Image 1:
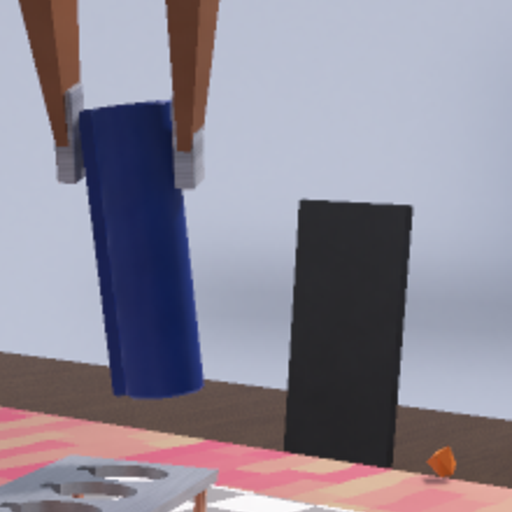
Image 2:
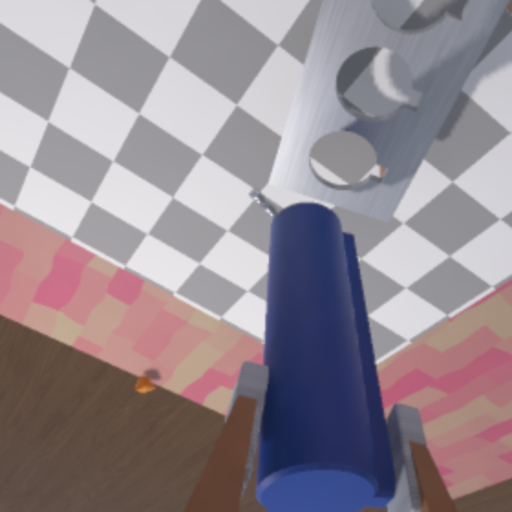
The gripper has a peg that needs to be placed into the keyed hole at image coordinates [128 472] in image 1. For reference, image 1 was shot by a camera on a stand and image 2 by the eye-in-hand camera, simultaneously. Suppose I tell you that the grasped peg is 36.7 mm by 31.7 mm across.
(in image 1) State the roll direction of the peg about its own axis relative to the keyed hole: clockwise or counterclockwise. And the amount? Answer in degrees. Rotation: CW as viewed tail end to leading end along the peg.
0 degrees
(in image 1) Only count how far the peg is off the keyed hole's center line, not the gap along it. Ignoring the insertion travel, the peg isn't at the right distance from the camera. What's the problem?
It's too far from the camera.
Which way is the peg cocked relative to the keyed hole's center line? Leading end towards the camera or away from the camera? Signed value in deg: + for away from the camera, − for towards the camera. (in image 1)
+1
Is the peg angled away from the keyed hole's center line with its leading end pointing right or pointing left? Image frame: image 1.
Right
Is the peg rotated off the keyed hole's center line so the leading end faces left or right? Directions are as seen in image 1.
Right
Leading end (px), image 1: [165, 392]
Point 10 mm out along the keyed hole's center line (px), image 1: [129, 447]
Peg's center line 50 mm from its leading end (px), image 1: [150, 267]
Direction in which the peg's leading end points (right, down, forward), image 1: [0.11, 0.96, 0.27]
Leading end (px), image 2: [306, 229]
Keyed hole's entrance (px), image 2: [342, 162]
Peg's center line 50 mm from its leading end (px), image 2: [309, 315]
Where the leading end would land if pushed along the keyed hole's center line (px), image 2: [314, 191]
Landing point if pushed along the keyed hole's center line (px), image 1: [162, 465]
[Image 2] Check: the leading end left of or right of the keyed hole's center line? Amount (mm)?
Left, 11 mm
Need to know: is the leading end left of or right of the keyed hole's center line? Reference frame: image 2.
Left
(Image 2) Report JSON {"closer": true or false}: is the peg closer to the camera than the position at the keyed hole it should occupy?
{"closer": false}
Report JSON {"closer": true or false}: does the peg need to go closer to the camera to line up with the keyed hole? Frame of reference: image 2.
{"closer": true}
